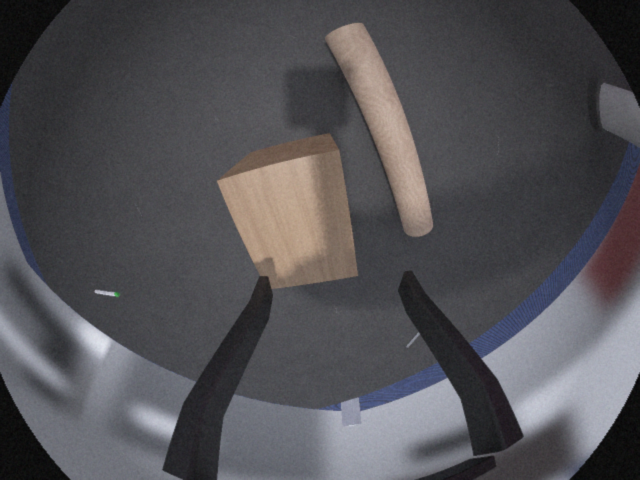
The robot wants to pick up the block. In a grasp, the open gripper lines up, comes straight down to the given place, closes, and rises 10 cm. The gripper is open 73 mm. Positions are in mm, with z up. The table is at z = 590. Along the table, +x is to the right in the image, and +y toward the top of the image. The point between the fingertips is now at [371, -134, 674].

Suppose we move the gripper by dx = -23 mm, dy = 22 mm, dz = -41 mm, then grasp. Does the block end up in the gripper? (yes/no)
yes

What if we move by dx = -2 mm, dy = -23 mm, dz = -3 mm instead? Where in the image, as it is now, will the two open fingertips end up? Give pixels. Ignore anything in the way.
[273, 308] and [387, 304]

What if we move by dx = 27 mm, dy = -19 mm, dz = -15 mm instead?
[320, 289] and [422, 282]

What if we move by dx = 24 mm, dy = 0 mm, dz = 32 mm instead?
[315, 338] and [457, 321]

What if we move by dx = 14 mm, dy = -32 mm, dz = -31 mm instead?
[302, 285] and [396, 281]

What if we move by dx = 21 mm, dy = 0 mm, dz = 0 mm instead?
[308, 286] and [431, 279]

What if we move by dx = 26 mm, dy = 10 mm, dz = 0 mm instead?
[318, 274] and [444, 267]

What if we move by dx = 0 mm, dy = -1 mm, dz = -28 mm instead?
[277, 256] and [388, 252]
